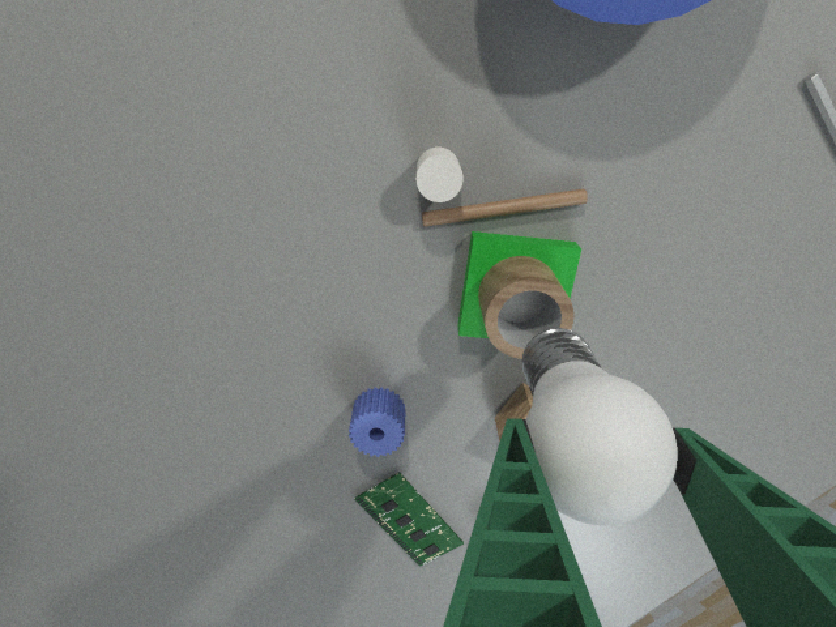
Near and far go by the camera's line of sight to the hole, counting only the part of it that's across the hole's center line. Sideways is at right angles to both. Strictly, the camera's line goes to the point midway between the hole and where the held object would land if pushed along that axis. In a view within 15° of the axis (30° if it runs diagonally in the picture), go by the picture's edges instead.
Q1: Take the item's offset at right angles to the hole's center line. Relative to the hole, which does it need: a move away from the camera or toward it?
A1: toward

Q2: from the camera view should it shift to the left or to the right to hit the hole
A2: to the left

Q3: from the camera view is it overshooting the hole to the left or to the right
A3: to the right

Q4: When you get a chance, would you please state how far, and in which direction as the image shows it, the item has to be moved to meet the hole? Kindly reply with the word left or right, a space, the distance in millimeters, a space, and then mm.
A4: left 3 mm
